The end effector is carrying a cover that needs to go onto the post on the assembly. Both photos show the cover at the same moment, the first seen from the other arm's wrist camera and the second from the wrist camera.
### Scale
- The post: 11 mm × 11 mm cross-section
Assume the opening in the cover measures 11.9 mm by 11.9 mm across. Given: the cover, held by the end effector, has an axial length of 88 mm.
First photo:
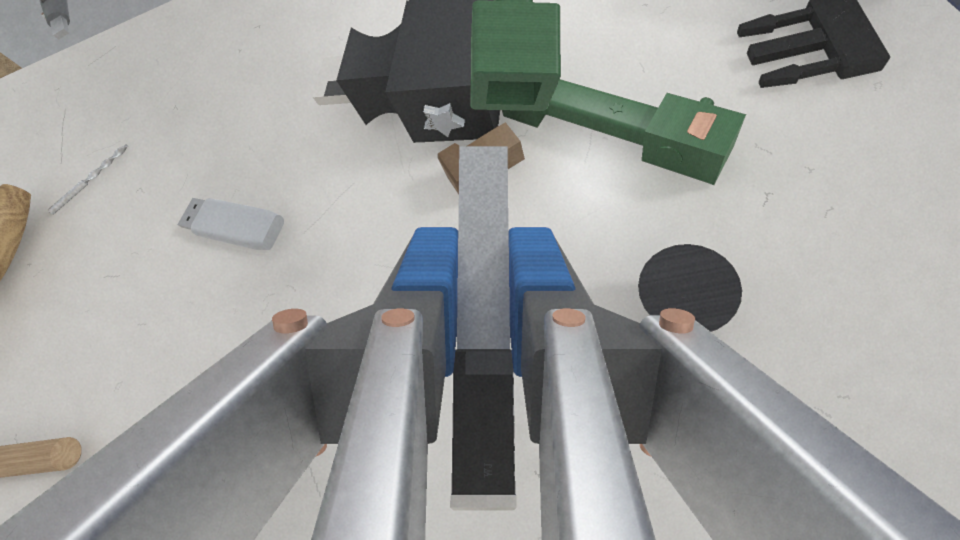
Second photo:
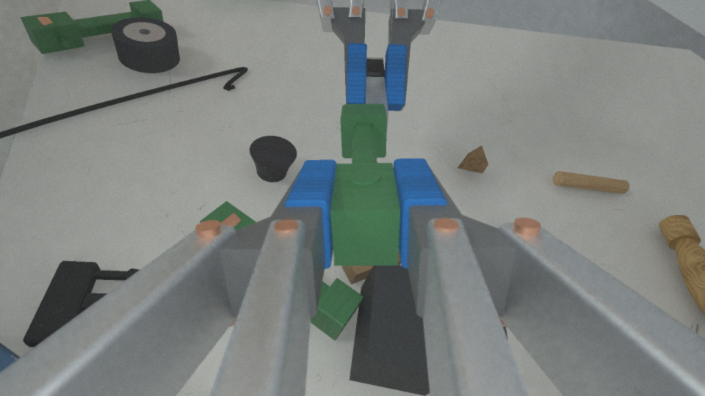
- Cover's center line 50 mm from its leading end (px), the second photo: (364, 173)
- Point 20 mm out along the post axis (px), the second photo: (378, 144)
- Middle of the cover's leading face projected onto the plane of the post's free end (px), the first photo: (513, 144)
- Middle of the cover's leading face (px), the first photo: (512, 93)
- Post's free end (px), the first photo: (483, 158)
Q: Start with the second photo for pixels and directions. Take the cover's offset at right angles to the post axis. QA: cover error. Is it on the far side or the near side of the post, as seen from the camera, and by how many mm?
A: Near side, 7 mm
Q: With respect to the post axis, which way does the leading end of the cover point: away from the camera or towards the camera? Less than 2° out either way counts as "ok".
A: Away
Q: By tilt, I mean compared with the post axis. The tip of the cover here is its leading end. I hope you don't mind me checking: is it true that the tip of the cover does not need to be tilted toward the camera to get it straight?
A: No
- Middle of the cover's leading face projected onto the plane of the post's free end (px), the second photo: (363, 111)
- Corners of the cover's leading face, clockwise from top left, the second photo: (341, 104), (384, 103), (384, 143), (343, 144)
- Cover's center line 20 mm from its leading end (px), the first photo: (512, 11)
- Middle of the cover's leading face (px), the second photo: (363, 124)
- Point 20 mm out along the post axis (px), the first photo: (483, 84)
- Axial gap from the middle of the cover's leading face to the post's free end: 13 mm
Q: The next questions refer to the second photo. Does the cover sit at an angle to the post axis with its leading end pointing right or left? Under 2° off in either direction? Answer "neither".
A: neither
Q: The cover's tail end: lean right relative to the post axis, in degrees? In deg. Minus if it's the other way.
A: +1
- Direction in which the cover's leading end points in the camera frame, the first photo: [0.00, 1.00, -0.08]
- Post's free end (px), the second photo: (376, 123)
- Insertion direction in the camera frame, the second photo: [0.01, -0.66, 0.76]
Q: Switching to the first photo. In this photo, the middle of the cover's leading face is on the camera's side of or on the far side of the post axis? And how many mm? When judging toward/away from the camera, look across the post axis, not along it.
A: Camera's side, 6 mm
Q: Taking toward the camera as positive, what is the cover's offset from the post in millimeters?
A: 6 mm
